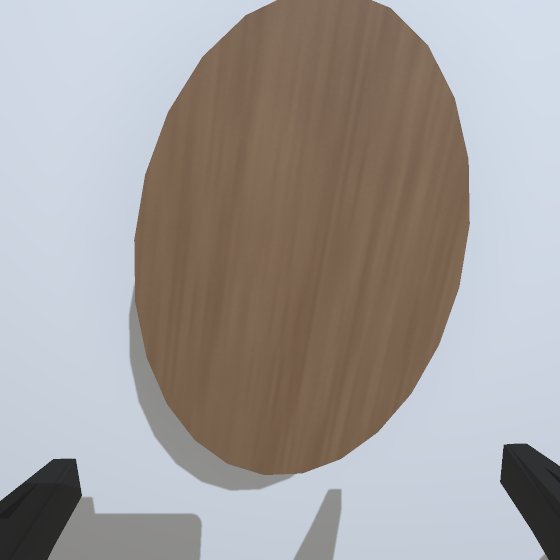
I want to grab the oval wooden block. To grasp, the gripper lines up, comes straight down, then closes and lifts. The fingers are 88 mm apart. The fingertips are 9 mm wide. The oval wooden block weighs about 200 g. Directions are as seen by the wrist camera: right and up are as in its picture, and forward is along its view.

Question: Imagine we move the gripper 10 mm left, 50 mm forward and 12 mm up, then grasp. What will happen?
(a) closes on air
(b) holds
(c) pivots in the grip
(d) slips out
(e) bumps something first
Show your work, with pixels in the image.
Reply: Open fingertips: (113, 375) and (397, 365)
Their height above the table: 25 mm
Way in: a finger hits the oval wooden block at (409, 394).
Answer: e
